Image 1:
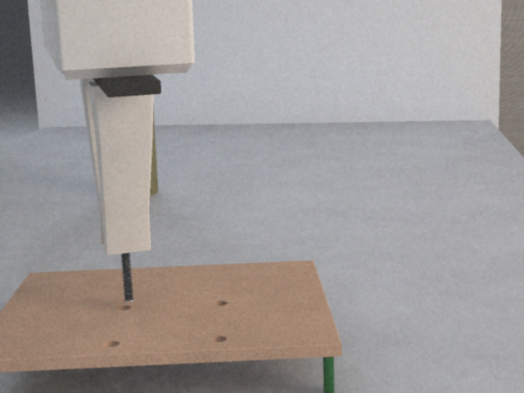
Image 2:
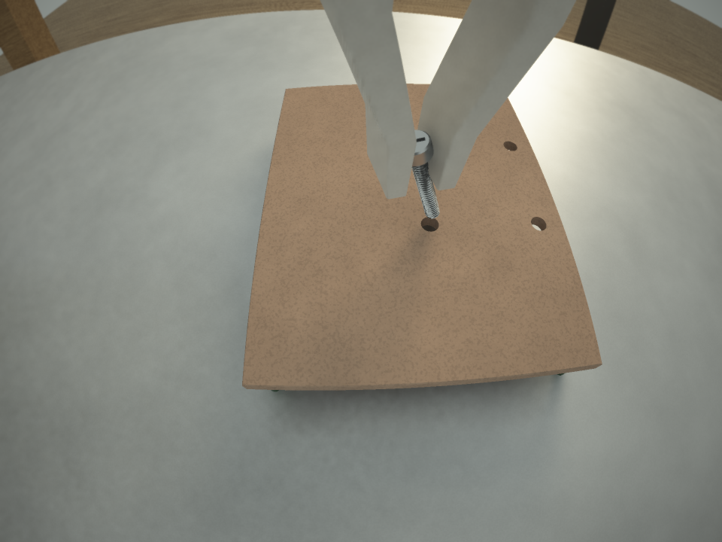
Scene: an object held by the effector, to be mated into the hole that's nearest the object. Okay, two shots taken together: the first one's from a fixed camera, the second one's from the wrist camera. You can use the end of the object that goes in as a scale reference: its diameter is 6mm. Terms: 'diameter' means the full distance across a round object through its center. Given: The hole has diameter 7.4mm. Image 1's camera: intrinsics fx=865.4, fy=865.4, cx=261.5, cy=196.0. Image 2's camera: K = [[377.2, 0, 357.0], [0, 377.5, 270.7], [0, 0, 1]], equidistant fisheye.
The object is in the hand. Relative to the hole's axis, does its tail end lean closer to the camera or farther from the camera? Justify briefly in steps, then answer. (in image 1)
Lower end at (129, 301)
20 mm back along its center line: (126, 261)
If it were straight, that would be at (126, 263)
The difference has a component of 3.1 px farther from the camera
At about 0.55 px/mm, that's 3.1 / 0.55 = 5.6 mm
Its tail end leans asin(5.6 / 20) = 16° that way, so its lower end points closer to the camera
Final answer: Farther
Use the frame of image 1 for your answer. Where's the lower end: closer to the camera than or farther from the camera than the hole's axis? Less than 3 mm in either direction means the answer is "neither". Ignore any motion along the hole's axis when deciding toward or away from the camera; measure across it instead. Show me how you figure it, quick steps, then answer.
Image 1: lower end at (129, 301), hole at (124, 307)
Image 2: lower end at (432, 213), hole at (429, 224)
Let g be the gap along the axis, d the offset away from image 1's camera, and s the offset to the right in image 1
s ≈ 2.8 mm
In image 1 it looks 2.9 mm out along the axis: 0.95 g + 0.33 d = 2.9
In image 2 it looks 0.1 mm across the axis (right is positive): -0.91 d - 0.42 s = 0.1
Solving: g = 3.5 mm, d = -1.4 mm
Final answer: neither
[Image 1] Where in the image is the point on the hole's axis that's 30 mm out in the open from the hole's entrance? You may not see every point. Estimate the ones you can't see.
(120, 250)
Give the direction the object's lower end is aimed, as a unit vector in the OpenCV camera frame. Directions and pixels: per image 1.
[0.09, 0.99, -0.07]
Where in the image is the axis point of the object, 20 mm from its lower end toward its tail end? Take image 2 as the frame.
(424, 182)
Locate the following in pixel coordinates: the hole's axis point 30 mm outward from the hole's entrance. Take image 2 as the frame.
(440, 172)
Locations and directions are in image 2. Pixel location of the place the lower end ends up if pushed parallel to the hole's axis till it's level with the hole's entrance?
(431, 218)
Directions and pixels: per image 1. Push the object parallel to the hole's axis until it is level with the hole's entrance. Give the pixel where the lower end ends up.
(129, 308)
